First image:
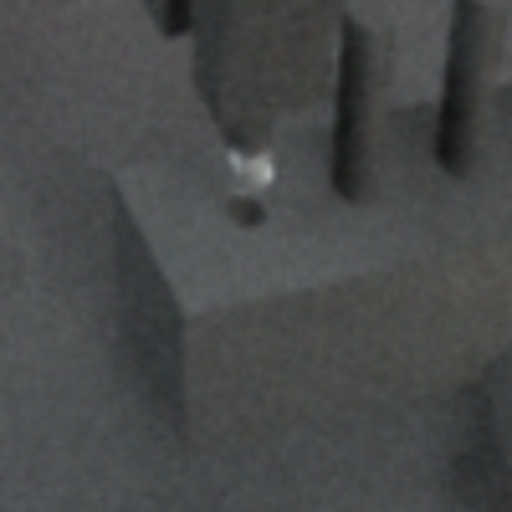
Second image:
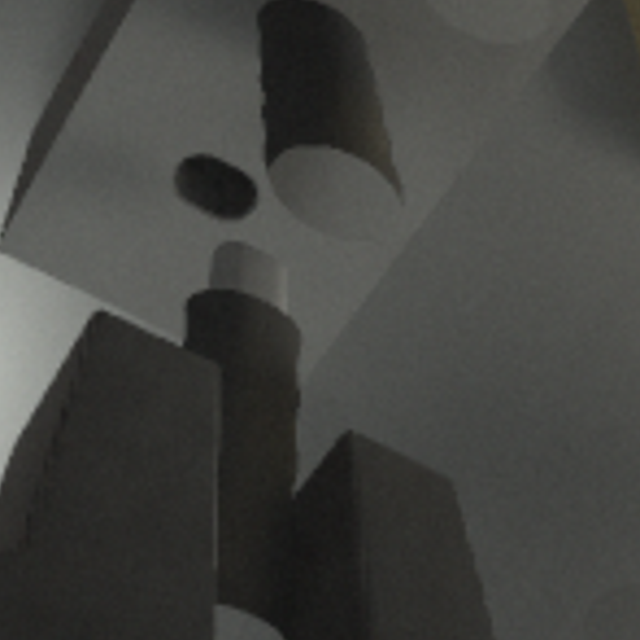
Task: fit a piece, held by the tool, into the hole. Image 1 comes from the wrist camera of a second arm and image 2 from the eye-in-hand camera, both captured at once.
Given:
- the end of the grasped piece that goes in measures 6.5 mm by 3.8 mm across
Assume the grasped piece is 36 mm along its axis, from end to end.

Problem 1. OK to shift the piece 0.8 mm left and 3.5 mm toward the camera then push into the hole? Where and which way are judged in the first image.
Not yet. That move goes the wrong way. Swing the piece's rear end 9° right and 6° away from the camera, pivoting on its tip. Shift the piece 0.8 mm left and 3.5 mm away from the camera. Then push it straight in.

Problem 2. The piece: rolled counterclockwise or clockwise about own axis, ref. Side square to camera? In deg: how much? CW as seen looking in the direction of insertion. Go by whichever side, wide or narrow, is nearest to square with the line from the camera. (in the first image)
Can't tell exactly from this view: probably between 7° clockwise and 33° counterclockwise. A closer look or another angle would help.
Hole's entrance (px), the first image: [246, 208]
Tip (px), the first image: [253, 172]
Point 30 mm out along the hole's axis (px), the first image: [251, 25]
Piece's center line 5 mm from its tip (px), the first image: [248, 145]
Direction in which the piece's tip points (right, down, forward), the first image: [0.21, 0.71, 0.67]
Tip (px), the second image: [248, 265]
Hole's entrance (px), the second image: [215, 187]
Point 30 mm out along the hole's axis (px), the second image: [210, 388]
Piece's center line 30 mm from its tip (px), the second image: [226, 561]
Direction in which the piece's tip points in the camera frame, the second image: [0.05, -0.77, 0.63]
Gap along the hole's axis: 9.3 mm
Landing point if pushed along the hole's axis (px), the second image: [247, 212]
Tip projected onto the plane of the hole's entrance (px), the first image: [251, 225]

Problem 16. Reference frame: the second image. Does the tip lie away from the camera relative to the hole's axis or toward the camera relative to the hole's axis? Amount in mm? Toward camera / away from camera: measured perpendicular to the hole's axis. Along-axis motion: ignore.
Away, 2.4 mm

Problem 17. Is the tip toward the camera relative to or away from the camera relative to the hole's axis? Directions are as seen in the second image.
Away
